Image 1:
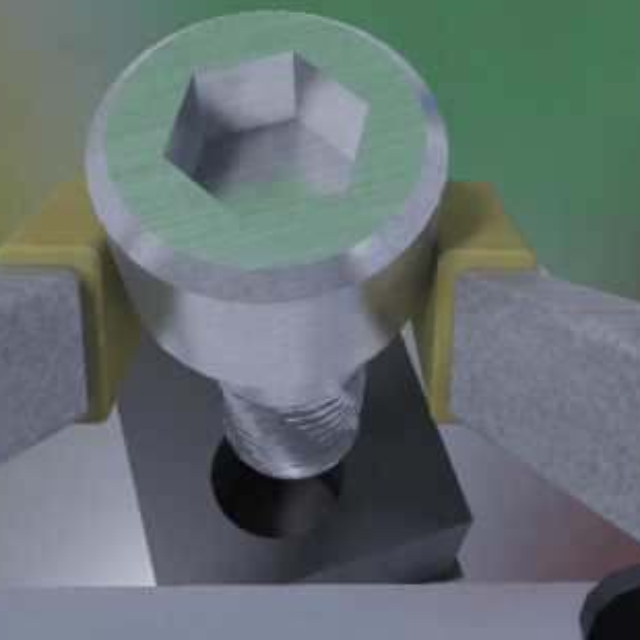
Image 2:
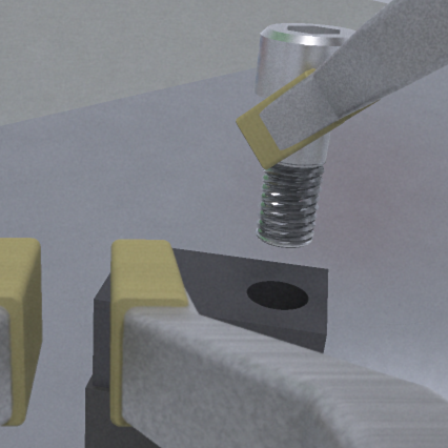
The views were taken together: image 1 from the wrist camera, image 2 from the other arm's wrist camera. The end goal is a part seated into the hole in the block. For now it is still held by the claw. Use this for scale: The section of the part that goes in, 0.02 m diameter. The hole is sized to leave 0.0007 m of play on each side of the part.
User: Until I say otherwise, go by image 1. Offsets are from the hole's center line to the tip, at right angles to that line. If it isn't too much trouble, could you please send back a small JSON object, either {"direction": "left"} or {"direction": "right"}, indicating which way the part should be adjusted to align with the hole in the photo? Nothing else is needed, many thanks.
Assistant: {"direction": "left"}

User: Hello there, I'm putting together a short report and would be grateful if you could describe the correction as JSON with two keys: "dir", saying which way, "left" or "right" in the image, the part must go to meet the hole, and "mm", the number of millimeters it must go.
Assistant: {"dir": "left", "mm": 3.4}

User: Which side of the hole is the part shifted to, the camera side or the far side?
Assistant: The far side, 1.3 mm.
